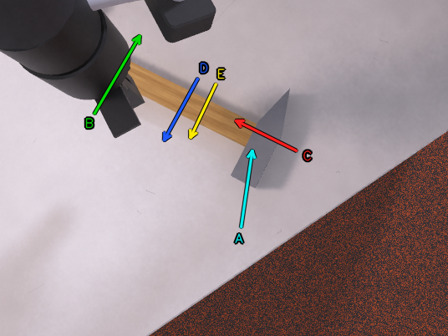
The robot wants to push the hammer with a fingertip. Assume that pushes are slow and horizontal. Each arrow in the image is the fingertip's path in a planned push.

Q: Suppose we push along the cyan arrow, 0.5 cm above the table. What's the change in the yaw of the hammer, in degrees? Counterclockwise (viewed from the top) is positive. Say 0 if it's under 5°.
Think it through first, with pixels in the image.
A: The push goes from [241, 227] to [252, 150].
In the image, it goes mostly up.
The center of mass is at [252, 139].
The push's line passes through the center of mass.
Pushing up, through the center of mass, slides it with almost no turn.
Answer: 0
